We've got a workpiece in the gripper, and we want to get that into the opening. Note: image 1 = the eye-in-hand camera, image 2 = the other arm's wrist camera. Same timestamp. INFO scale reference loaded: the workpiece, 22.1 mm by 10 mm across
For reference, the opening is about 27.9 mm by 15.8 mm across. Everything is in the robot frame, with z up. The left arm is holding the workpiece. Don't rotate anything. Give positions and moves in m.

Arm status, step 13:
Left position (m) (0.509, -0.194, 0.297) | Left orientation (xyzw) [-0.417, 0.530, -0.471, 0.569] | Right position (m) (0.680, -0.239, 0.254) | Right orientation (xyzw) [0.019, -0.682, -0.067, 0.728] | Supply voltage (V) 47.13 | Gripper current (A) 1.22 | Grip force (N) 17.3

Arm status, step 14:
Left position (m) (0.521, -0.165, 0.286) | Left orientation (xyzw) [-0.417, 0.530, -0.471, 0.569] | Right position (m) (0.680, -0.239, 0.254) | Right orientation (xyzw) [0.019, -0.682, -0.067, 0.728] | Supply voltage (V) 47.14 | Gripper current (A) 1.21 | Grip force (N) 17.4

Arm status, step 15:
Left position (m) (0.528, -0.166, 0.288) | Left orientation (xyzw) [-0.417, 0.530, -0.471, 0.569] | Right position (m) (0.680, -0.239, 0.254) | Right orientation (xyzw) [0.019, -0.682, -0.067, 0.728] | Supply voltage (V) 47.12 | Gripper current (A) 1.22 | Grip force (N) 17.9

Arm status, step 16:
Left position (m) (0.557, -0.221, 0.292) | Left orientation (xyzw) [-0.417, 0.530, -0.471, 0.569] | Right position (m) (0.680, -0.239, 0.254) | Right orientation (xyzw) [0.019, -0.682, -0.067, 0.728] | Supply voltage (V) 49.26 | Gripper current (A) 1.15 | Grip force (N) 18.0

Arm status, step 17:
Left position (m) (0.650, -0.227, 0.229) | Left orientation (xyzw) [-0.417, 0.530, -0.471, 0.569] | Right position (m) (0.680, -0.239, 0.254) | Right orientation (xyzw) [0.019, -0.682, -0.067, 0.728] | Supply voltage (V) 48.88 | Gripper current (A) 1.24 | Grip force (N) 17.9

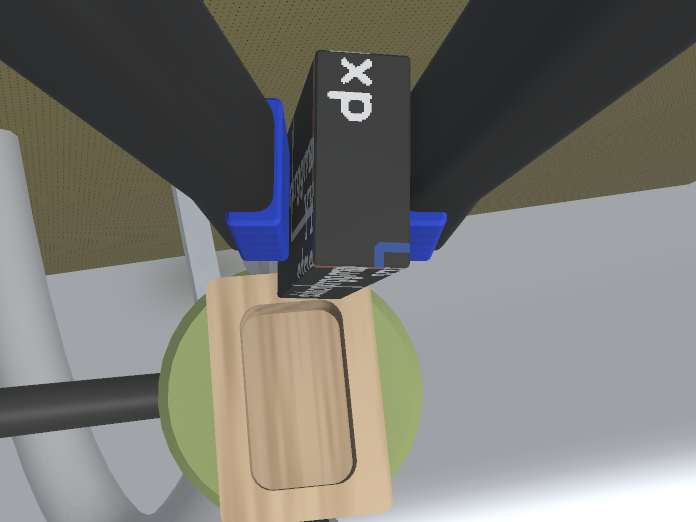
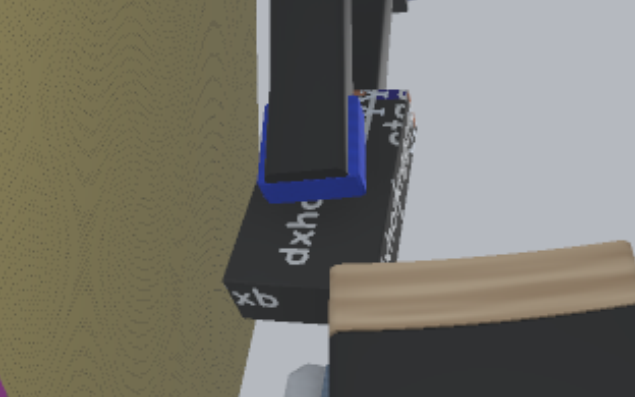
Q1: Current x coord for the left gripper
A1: 0.650 m
